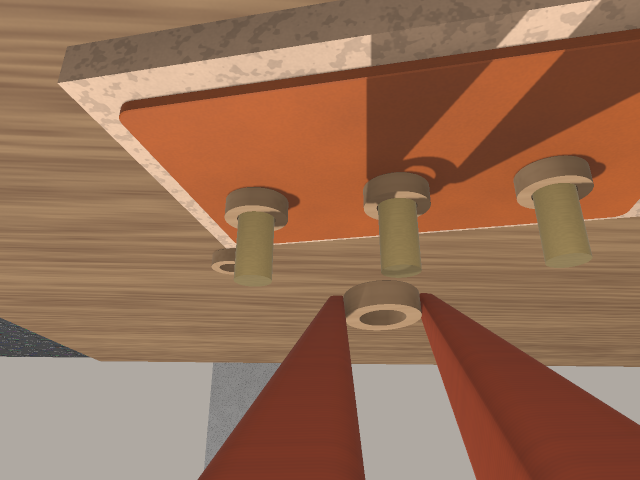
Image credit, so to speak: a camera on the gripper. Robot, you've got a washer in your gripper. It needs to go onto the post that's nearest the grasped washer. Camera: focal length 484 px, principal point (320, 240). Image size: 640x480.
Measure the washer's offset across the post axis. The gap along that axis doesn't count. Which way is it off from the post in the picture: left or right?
Left

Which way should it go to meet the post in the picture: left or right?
Right

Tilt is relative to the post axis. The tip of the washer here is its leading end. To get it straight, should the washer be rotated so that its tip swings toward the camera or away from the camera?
Toward the camera

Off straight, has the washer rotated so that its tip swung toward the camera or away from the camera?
Away from the camera

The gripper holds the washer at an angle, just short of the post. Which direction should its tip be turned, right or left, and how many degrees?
Right, 2 degrees

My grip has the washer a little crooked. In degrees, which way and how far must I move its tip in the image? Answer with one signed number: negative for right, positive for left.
-2°

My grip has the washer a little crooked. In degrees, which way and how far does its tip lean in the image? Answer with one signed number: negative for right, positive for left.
2°

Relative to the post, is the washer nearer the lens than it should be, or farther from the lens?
Nearer
